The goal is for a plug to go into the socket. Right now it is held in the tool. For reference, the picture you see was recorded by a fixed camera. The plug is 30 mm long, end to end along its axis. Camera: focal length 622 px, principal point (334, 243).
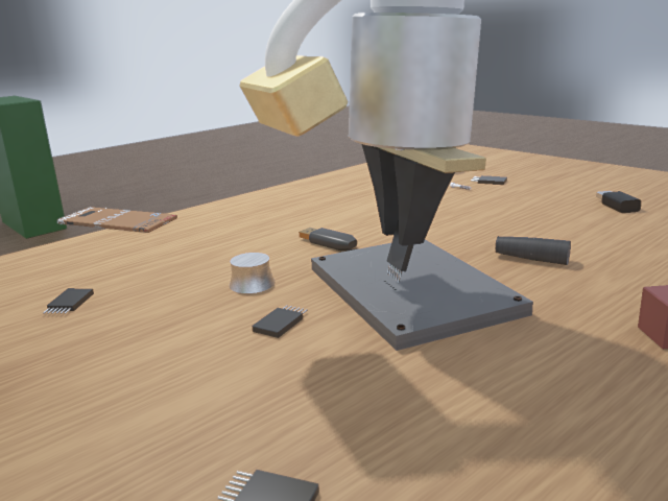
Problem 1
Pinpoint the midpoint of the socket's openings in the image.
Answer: (390, 285)
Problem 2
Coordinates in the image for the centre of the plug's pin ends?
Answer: (392, 278)
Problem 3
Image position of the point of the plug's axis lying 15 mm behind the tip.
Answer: (400, 251)
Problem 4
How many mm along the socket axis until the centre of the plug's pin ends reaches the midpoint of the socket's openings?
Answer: 8.4 mm
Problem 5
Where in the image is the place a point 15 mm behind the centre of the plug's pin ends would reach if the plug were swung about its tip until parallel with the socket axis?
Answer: (392, 252)
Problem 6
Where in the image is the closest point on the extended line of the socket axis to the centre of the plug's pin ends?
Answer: (389, 271)
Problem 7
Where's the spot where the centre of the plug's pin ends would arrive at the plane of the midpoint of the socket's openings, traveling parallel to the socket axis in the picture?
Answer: (393, 292)
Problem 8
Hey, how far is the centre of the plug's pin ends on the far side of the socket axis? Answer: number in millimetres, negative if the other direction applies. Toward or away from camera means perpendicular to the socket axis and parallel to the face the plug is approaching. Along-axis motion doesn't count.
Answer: -9.4
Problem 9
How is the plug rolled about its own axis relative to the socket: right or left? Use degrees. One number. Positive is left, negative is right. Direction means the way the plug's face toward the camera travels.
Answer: 0
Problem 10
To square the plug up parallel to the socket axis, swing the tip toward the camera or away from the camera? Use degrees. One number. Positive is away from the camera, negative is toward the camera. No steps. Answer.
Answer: 9
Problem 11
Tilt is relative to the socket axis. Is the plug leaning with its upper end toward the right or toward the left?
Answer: Its upper end is leaning toward the right.
